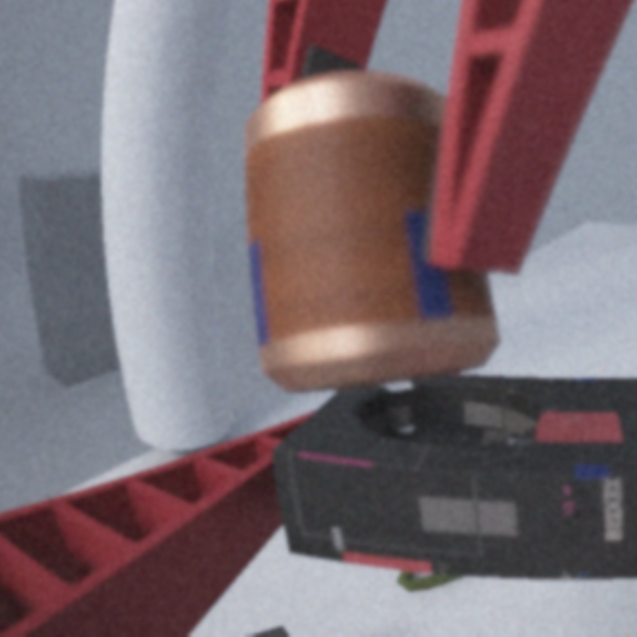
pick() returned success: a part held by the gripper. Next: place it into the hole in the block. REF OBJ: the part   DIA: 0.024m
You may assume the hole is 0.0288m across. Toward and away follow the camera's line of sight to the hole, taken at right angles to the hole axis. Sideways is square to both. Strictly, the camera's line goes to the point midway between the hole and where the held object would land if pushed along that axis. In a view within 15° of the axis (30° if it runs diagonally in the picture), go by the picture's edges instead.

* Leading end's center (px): (386, 381)
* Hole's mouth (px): (448, 408)
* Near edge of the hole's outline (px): (455, 443)
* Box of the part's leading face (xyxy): [287, 365, 485, 392]
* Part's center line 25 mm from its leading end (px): (354, 140)
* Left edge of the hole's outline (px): (357, 407)
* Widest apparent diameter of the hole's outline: 183 px
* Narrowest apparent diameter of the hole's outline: 62 px
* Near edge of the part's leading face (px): (373, 378)
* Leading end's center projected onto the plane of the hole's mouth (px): (401, 525)
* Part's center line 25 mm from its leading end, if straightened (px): (385, 121)

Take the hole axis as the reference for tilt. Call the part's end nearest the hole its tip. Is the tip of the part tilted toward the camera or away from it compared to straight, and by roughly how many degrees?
Toward the camera, 19°

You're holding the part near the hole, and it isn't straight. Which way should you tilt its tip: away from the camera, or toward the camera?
away

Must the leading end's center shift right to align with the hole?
Yes

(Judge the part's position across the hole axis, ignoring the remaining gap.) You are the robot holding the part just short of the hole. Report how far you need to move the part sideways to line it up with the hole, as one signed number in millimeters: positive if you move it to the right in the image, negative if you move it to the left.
+7.4 mm

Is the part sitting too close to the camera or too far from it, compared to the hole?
Too close

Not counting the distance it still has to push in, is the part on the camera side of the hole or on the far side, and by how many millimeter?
On the camera side, 37.0 mm.

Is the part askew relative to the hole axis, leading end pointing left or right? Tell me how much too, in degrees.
Right, 9°

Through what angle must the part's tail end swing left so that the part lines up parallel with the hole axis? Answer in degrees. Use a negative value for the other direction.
-9
